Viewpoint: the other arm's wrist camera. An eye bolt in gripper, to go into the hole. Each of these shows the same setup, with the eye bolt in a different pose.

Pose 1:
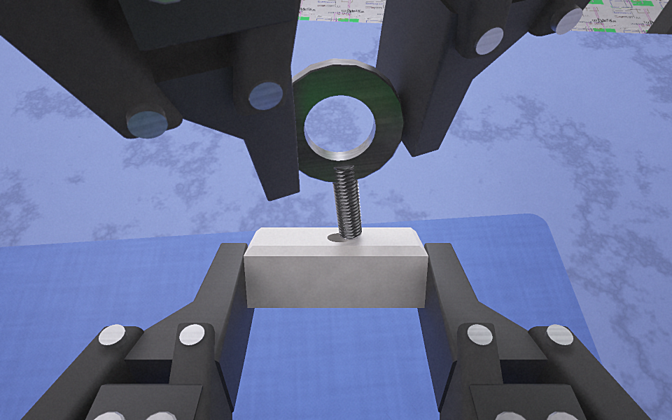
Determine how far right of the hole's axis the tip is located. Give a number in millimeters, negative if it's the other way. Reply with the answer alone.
2.8
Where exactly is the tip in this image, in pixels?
(350, 232)
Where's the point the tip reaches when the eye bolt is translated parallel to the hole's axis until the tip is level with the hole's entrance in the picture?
(350, 236)
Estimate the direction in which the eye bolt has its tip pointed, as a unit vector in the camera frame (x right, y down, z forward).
[0.10, 0.78, 0.62]

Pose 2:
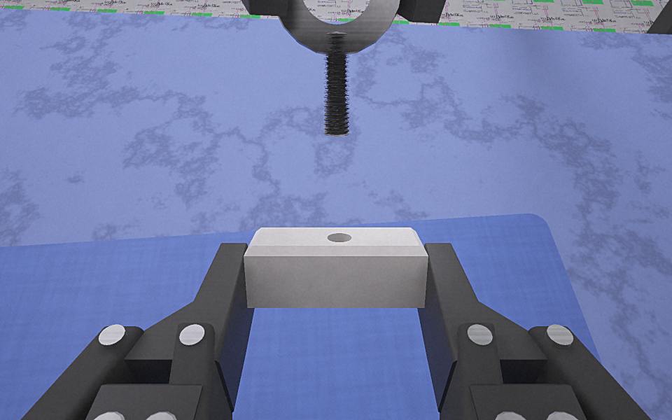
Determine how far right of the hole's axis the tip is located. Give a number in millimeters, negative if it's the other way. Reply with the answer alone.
-0.7
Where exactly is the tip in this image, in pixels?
(336, 134)
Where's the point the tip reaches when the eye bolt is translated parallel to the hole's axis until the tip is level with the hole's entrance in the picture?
(336, 243)
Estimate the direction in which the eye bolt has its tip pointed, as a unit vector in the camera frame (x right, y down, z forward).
[0.00, 0.95, 0.31]

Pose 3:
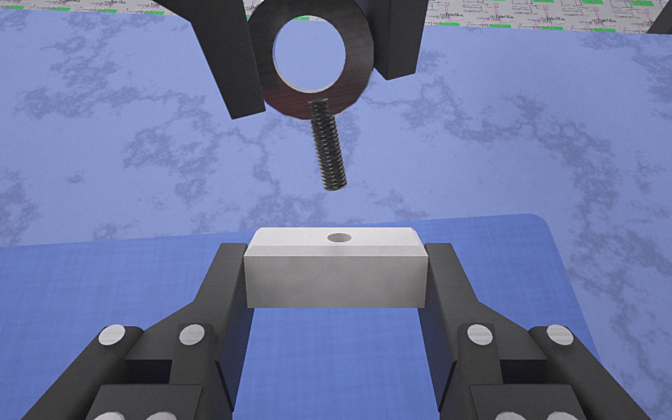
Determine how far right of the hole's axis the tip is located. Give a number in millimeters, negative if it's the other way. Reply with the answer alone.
-0.9
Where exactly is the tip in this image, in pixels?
(335, 186)
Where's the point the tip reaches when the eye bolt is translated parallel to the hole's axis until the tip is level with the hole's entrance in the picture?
(335, 241)
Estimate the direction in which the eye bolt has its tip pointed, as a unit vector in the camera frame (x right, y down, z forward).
[0.18, 0.88, 0.45]

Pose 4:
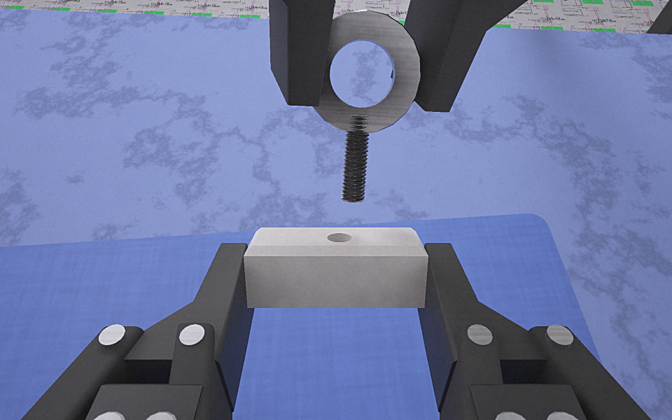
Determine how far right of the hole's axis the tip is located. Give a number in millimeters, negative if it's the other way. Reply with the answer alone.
3.2
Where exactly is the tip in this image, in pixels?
(352, 199)
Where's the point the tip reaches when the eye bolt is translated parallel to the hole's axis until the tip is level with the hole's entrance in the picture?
(352, 234)
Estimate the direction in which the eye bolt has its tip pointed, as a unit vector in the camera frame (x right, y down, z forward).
[-0.06, 0.96, 0.29]

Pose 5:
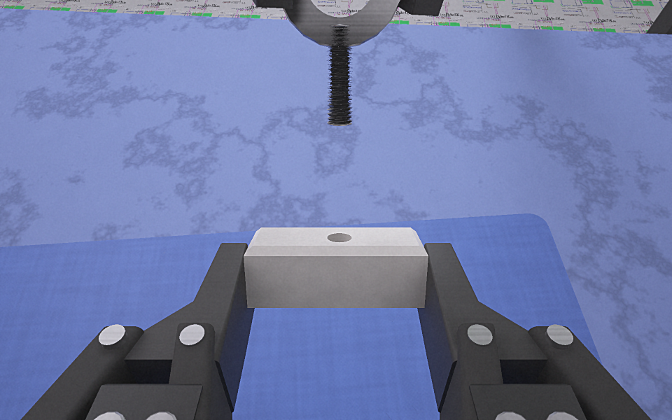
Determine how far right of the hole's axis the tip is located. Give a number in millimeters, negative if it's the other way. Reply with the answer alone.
0.0
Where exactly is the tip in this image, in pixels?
(339, 124)
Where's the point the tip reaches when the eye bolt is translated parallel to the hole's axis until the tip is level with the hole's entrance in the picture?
(339, 237)
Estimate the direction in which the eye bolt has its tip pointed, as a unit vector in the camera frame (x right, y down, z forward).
[0.00, 0.95, 0.31]

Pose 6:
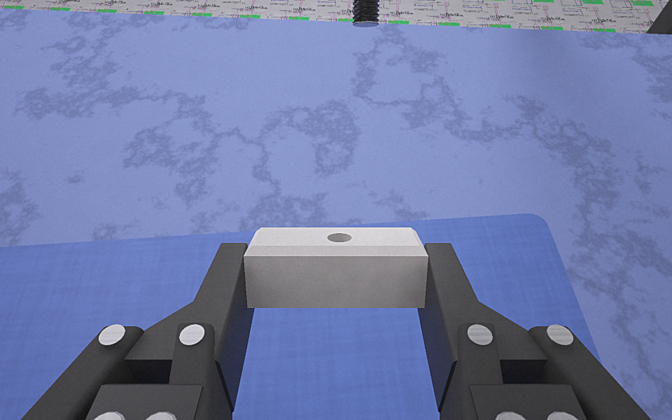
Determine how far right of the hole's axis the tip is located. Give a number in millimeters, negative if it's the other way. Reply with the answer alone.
5.6
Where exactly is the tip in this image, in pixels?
(365, 25)
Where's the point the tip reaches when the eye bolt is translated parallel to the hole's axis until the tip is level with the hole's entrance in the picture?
(361, 236)
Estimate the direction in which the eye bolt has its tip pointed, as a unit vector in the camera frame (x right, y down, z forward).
[0.00, 0.96, 0.26]
